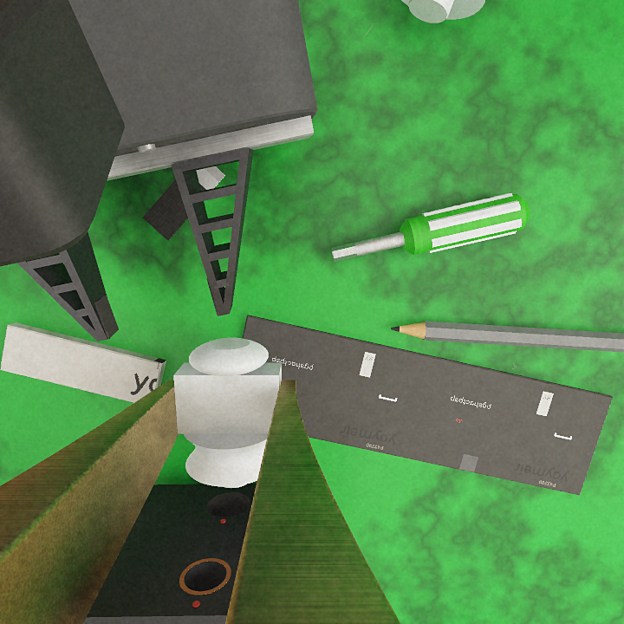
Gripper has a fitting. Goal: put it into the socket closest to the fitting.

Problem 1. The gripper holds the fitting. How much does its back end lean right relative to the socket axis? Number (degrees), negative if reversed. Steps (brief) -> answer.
Leading end at (234, 477)
50 mm back along its center line: (229, 358)
If it were straight, that would be at (229, 355)
The difference has a component of 0.1 px right
At about 2.67 px/mm, that's 0.1 / 2.67 = 0.0 mm
Its back end leans asin(0.0 / 50) = 0° that way
=> 0
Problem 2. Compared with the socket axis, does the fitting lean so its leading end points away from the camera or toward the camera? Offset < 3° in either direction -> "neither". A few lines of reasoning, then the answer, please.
Leading end at (234, 477)
50 mm back along its center line: (229, 358)
If it were straight, that would be at (229, 355)
The difference has a component of 2.4 px toward the camera
At about 0.62 px/mm, that's 2.4 / 0.62 = 3.9 mm
Its back end leans asin(3.9 / 50) = 4° that way, so its leading end points away from the camera
=> away
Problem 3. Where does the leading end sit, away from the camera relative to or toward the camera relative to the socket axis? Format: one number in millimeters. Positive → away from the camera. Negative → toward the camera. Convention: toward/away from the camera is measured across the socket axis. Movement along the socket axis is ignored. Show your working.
Leading end at (234, 477), socket at (228, 504)
Gap along the axis ≈ 11.8 mm
Pushed straight in, it lands at (235, 504)
Its miss has a component of 1.1 px toward the camera
Scale that way ≈ 1.37 px/mm
Offset = 1.1 / 1.37 = 0.8 mm
=> -0.8
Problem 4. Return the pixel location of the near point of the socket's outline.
(229, 516)
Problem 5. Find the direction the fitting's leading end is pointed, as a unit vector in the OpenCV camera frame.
[0.00, 0.98, 0.22]
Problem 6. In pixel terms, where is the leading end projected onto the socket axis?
(227, 476)
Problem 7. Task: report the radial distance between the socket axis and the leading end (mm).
2.8 mm
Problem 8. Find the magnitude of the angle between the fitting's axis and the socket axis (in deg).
4°
